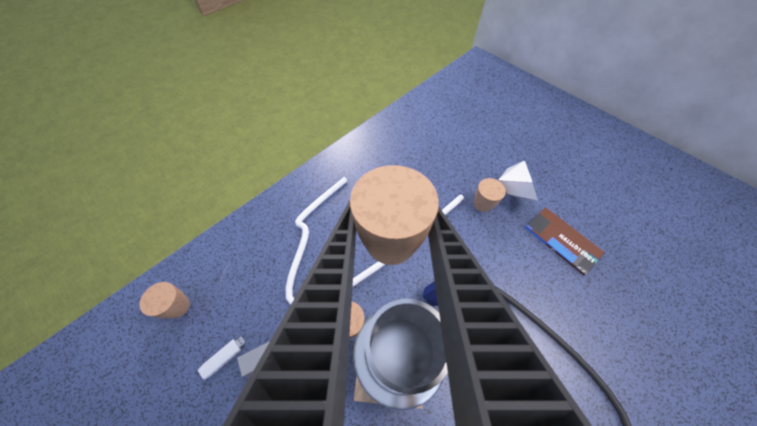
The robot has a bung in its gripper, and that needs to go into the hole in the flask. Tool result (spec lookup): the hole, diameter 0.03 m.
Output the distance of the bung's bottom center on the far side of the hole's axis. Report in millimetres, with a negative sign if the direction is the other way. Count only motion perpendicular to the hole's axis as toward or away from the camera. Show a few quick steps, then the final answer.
Bottom at (390, 241), hole at (409, 343)
Gap along the axis ≈ 2.0 mm
Pushed straight in, it lands at (390, 243)
Its miss has a component of 89.8 px away from the camera
Scale that way ≈ 2.35 px/mm
Offset = 89.8 / 2.35 = 38.2 mm
Final answer: +38.2
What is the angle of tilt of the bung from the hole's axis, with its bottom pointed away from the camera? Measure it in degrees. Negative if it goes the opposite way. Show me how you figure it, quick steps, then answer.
If it were straight, the bung would be seen about 25° from end-on
It's seen about 27° from end-on
Its back end leans 27 - 25 = 2° away from the camera, so its bottom points toward the camera
Final answer: -2
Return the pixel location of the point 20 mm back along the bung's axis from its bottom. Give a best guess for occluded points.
(392, 218)
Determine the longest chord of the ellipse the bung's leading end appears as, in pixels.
51 px
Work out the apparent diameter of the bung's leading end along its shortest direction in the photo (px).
45 px
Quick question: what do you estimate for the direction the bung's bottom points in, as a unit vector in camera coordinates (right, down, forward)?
[0.00, 0.53, 0.85]
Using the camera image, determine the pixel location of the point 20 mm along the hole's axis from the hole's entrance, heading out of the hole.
(415, 334)
